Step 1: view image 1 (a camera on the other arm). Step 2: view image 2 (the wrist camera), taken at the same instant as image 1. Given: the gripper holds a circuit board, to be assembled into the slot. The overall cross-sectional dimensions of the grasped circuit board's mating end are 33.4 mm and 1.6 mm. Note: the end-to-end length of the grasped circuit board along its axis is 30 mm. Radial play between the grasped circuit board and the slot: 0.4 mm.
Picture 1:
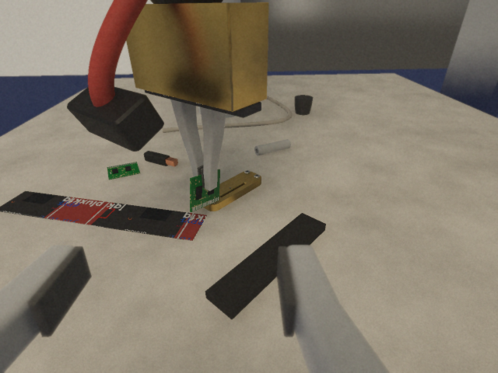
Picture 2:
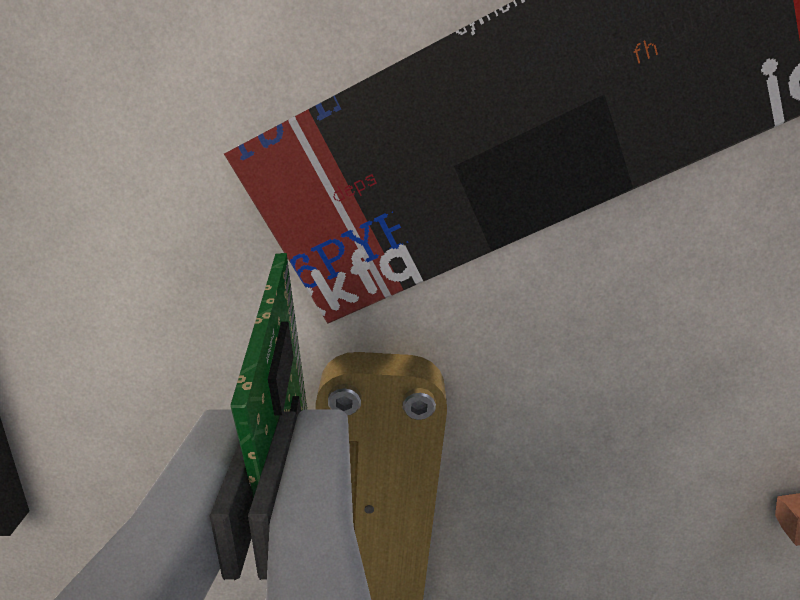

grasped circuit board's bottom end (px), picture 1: [205, 205]
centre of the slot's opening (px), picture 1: [233, 189]
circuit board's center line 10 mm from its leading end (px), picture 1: [205, 195]
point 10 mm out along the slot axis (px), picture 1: [232, 180]
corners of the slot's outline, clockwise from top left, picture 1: [219, 196], [244, 182], [245, 183], [221, 197]
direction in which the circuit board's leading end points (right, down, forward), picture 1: [-0.07, 0.92, 0.39]
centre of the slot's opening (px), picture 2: [347, 507]
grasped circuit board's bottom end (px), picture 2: [293, 342]
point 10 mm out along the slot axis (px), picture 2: [343, 547]
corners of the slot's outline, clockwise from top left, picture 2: [344, 442], [356, 443], [351, 564], [340, 564]
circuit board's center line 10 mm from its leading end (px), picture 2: [285, 385]
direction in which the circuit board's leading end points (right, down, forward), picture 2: [-0.03, -0.58, 0.82]
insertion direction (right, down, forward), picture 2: [0.00, -0.43, 0.90]
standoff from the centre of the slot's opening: 7.4 mm
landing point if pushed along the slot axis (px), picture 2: [301, 320]
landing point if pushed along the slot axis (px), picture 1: [205, 212]
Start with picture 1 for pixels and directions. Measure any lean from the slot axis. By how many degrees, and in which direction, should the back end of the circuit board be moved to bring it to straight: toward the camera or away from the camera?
8°, toward the camera
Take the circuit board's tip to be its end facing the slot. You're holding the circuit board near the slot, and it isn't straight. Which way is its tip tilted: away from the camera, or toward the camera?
toward
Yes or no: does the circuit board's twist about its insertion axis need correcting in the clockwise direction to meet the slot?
Yes
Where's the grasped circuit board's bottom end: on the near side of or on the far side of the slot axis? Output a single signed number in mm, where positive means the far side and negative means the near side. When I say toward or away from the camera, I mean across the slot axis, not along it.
-35.2
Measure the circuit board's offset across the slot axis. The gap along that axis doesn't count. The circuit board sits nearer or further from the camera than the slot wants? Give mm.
Nearer, 35.2 mm.
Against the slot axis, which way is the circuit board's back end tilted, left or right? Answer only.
right
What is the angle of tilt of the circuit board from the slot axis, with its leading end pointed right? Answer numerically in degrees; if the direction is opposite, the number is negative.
-6
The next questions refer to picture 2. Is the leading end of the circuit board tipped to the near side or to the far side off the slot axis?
near side
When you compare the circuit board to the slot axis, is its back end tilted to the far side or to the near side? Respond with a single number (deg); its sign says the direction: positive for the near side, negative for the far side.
-9
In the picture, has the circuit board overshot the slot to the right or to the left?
It has overshot to the left.
